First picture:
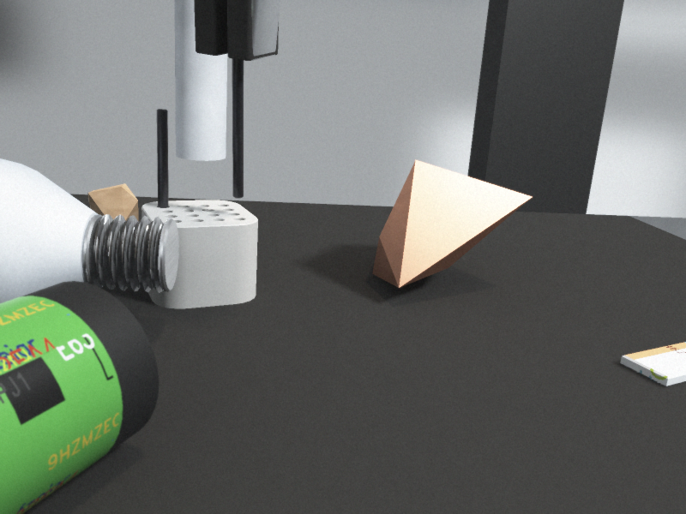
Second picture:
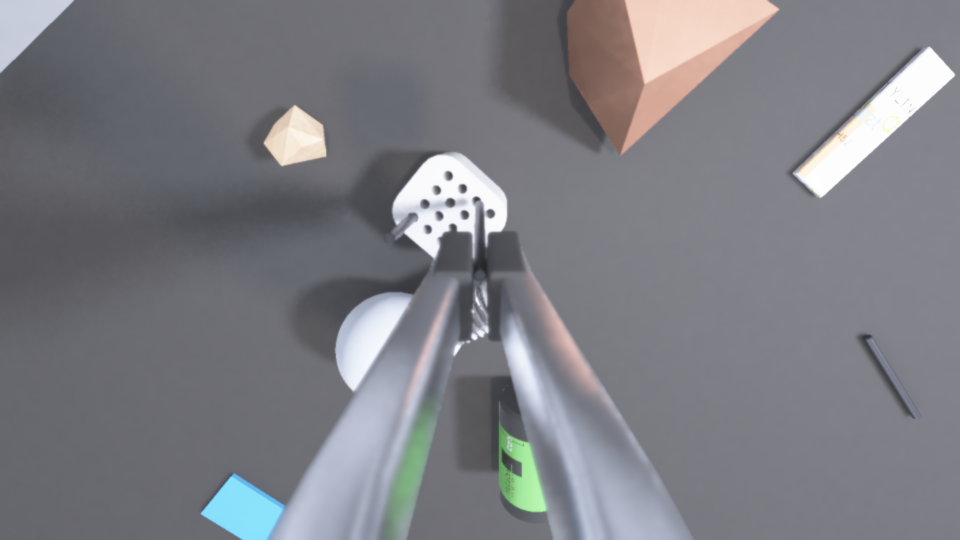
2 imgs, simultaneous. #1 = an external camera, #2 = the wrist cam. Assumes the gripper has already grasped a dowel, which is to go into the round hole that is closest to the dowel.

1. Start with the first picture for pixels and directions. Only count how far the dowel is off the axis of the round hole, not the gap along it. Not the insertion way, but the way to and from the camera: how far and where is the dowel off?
1.4 mm too close to the camera
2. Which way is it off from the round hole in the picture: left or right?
Right
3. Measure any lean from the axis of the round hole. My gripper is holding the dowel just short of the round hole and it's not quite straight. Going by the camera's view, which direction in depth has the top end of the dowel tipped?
Toward the camera
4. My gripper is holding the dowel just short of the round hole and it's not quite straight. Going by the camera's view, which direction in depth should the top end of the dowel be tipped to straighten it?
Away from the camera
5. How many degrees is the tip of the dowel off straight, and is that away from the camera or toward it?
9°, away from the camera
